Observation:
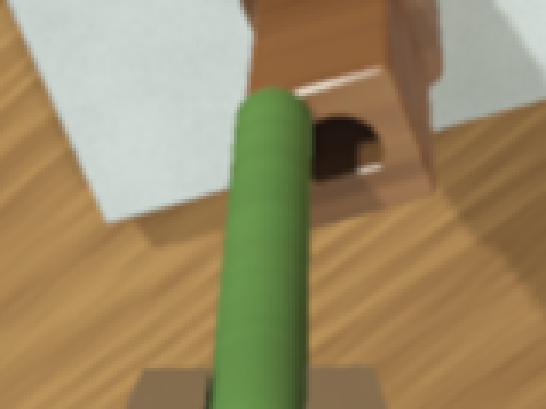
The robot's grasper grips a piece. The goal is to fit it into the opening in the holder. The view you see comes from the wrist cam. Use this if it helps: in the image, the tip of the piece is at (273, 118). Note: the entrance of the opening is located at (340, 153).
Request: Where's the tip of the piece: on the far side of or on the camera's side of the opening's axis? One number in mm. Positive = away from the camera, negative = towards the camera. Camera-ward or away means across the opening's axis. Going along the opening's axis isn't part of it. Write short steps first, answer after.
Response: Leading end at (273, 118), opening at (340, 153)
Gap along the axis ≈ 0.2 mm
Pushed straight in, it lands at (273, 117)
Its miss has a component of 32.3 px towards the camera
Scale that way ≈ 8.08 px/mm
Offset = 32.3 / 8.08 = 4.0 mm
Answer: -4.0
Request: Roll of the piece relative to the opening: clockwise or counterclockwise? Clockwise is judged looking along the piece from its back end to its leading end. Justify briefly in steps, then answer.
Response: Across its leading end, its midline runs from (239, 119) to (307, 118)
Matched to the opening, that would run from (241, 128) to (306, 109)
So it's rolled about 18° clockwise
Answer: clockwise
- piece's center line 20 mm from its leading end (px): (267, 240)
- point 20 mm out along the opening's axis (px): (337, 275)
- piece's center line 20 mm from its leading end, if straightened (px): (263, 237)
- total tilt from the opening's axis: 1°
